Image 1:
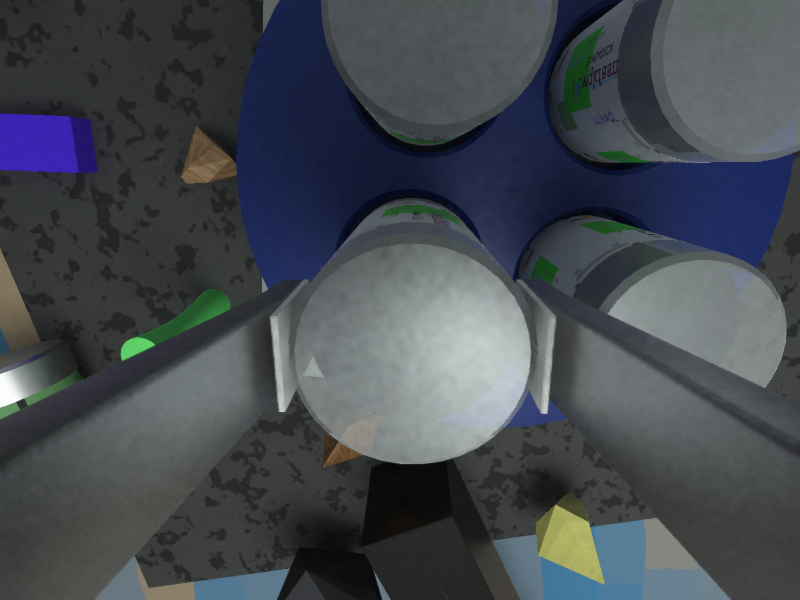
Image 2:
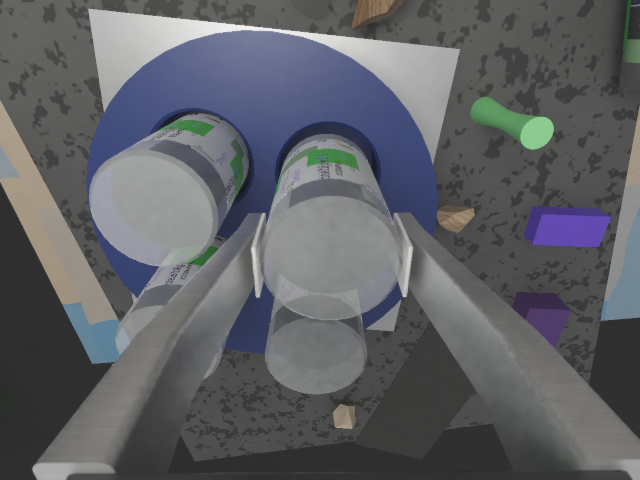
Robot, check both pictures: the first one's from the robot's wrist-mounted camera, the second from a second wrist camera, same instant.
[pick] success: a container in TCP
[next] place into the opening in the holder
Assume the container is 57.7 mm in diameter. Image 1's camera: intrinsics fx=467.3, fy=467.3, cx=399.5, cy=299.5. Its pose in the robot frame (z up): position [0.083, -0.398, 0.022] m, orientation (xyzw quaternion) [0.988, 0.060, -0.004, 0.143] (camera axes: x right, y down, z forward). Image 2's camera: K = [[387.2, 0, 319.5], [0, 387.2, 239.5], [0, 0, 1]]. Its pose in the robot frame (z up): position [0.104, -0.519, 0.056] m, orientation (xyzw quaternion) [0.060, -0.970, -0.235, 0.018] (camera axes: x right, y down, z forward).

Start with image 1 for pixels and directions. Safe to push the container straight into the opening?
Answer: Yes. It's lined up and straight, so push it straight in.
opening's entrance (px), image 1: (409, 266)
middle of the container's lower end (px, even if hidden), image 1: (411, 262)
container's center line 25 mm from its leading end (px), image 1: (411, 275)
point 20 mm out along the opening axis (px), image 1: (408, 276)
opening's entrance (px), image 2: (327, 175)
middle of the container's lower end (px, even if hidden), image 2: (326, 178)
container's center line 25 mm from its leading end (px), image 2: (326, 191)
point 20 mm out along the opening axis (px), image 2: (328, 186)
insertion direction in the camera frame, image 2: [-0.01, -0.46, 0.89]
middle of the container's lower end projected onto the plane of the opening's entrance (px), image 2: (326, 178)
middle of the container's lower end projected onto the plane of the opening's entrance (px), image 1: (411, 262)
